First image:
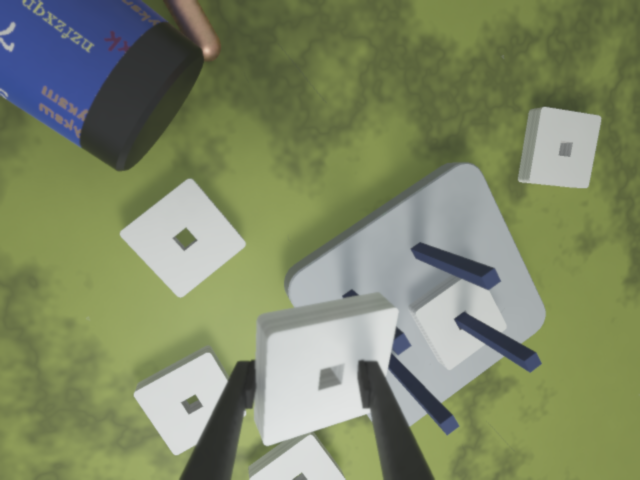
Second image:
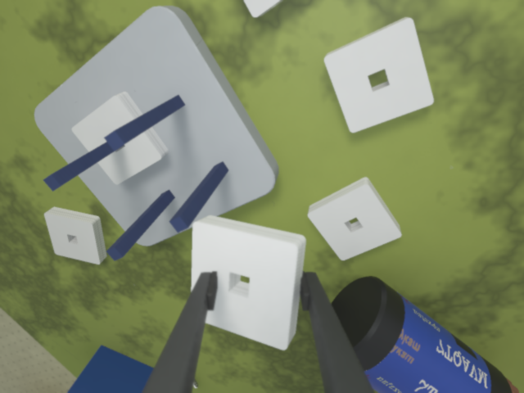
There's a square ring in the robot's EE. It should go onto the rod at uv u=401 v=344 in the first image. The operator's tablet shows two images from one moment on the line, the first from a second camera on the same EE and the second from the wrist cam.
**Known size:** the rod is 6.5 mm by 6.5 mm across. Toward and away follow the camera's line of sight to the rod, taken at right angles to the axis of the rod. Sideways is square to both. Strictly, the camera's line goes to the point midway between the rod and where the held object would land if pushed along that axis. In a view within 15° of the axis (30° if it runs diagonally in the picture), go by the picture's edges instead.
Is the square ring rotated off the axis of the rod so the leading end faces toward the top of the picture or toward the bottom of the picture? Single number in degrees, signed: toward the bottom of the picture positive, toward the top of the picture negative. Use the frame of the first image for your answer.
-15.3
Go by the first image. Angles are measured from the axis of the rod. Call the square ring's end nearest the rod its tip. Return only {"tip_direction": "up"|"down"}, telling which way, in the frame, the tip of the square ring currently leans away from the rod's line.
{"tip_direction": "up"}
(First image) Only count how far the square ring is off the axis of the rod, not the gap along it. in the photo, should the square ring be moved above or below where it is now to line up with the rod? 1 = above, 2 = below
2
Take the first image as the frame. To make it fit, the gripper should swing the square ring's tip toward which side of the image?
Right
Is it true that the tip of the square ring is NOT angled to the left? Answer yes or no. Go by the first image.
no
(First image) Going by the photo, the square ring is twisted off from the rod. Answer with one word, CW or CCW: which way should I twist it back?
CCW
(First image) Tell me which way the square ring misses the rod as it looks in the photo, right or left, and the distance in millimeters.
Left, 37 millimeters
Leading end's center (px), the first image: (317, 356)
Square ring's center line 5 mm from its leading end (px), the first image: (324, 366)
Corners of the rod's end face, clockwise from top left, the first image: (390, 342), (404, 332), (411, 345), (398, 355)
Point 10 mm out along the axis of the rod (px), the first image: (413, 355)
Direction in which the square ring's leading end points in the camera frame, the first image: [-0.42, -0.41, 0.81]
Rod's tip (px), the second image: (178, 224)
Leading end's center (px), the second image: (250, 274)
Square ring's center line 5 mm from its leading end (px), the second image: (244, 279)
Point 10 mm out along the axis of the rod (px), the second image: (168, 237)
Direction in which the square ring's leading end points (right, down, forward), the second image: [0.41, -0.21, 0.89]
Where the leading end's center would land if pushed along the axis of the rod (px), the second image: (259, 247)
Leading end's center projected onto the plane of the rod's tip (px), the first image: (305, 336)
